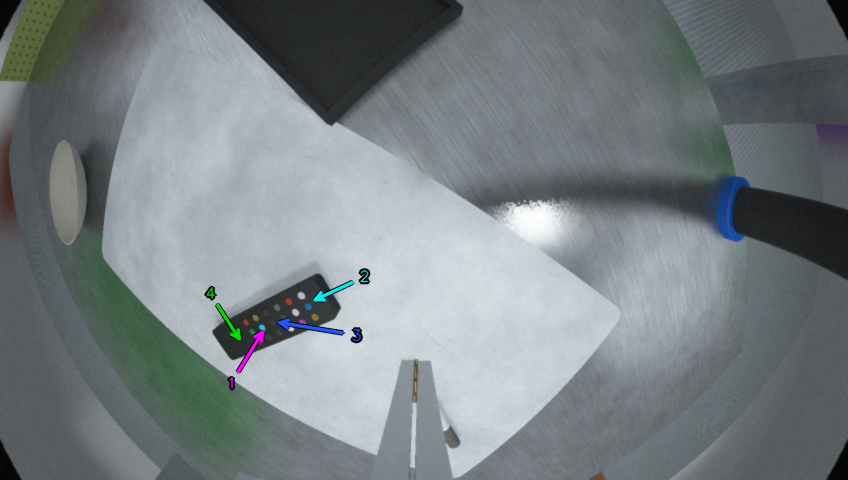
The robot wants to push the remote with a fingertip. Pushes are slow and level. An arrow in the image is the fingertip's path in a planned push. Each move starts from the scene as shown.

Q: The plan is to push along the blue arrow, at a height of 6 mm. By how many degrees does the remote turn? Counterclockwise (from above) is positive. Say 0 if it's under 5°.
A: 17

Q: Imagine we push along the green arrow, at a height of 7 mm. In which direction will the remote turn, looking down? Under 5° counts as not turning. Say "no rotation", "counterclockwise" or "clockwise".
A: counterclockwise
